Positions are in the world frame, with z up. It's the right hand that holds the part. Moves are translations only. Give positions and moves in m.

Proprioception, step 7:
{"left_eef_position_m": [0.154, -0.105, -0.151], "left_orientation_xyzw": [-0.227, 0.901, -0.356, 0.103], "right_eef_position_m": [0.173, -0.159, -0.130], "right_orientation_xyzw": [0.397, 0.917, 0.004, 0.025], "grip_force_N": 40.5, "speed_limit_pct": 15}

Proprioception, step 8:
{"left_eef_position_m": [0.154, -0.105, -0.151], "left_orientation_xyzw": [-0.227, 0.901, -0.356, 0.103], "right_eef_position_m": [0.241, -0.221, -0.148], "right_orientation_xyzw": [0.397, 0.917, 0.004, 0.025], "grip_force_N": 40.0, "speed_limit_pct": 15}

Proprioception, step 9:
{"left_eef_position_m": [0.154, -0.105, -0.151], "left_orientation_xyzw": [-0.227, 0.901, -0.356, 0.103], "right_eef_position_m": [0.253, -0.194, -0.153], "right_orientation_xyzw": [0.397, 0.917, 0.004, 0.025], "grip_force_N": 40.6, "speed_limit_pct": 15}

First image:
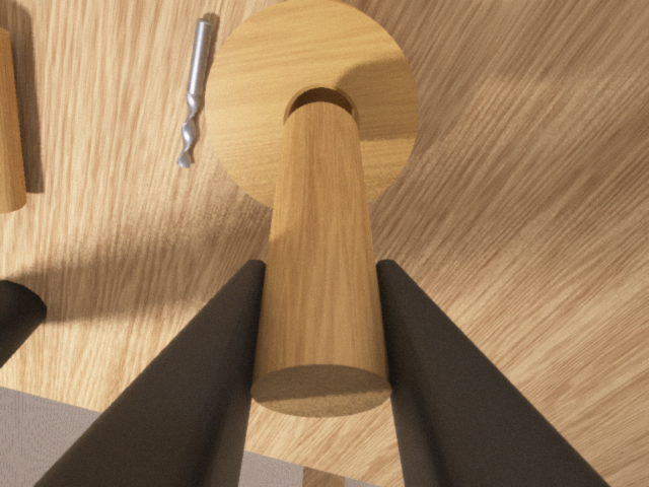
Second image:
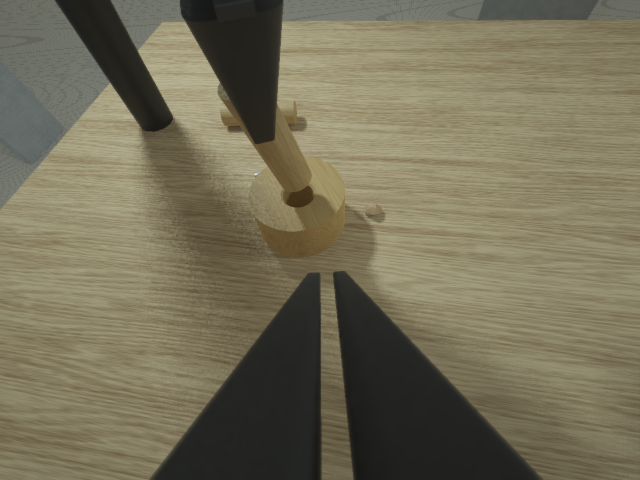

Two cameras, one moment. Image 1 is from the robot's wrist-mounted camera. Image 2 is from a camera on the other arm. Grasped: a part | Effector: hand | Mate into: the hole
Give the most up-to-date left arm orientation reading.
[-0.227, 0.901, -0.356, 0.103]
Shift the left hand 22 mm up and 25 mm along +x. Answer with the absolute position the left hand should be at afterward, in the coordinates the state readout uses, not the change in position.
[0.179, -0.105, -0.129]
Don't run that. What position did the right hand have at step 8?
[0.241, -0.221, -0.148]
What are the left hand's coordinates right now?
[0.154, -0.105, -0.151]
